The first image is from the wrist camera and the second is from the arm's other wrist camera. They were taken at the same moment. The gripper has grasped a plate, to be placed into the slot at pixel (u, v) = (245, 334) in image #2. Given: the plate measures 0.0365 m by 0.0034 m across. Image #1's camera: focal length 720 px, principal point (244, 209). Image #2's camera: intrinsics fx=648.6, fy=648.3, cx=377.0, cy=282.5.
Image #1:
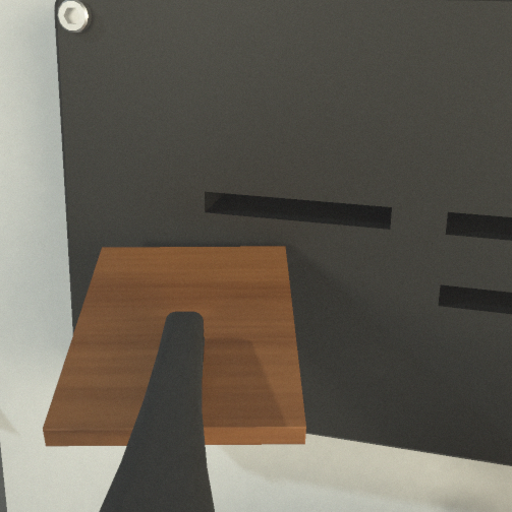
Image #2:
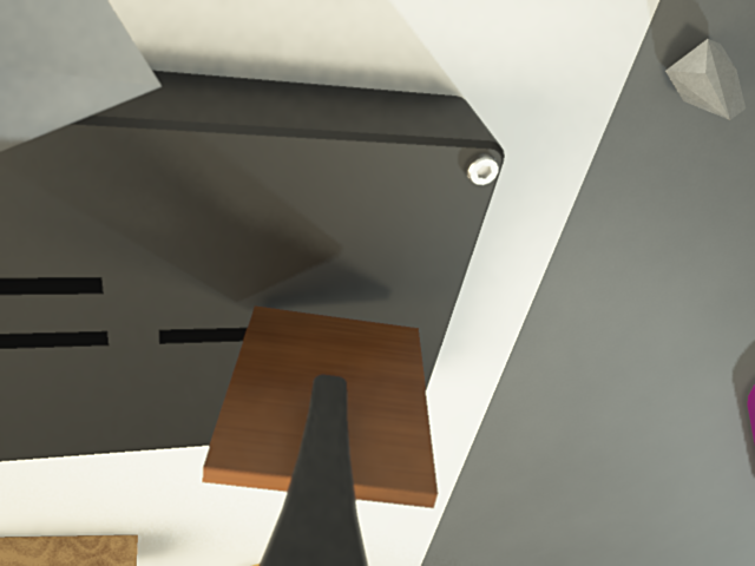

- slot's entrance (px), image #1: (295, 210)
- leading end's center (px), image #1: (194, 253)
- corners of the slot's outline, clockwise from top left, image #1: (204, 191), (392, 207), (390, 229), (204, 212)
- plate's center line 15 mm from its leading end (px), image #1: (189, 296)
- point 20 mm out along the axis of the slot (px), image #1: (274, 242)
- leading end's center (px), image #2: (336, 323)
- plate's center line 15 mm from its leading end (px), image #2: (332, 361)
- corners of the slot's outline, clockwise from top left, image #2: (158, 329), (326, 325), (324, 338), (159, 344)
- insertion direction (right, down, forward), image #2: [-0.23, -0.64, 0.74]
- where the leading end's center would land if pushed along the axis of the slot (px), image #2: (331, 303)
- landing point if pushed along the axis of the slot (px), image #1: (203, 243)
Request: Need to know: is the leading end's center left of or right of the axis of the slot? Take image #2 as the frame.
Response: right
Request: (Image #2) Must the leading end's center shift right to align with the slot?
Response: no
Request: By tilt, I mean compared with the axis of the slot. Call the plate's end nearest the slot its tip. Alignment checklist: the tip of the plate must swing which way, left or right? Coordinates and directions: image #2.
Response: left
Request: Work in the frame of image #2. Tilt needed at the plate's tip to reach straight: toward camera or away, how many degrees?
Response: Toward, 14°
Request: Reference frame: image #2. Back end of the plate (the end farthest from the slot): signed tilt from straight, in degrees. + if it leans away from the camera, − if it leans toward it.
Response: -14°
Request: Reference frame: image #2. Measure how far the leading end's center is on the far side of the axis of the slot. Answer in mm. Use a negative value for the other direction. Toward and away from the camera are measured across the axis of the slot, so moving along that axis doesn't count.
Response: -4
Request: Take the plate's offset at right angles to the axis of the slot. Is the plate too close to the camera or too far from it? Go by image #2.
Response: Too close
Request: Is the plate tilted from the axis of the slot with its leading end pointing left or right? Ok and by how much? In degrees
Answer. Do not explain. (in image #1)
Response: left, 14 degrees
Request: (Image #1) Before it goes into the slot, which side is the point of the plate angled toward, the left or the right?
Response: It's angled toward the left.
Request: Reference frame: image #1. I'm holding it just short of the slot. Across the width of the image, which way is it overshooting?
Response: To the left.
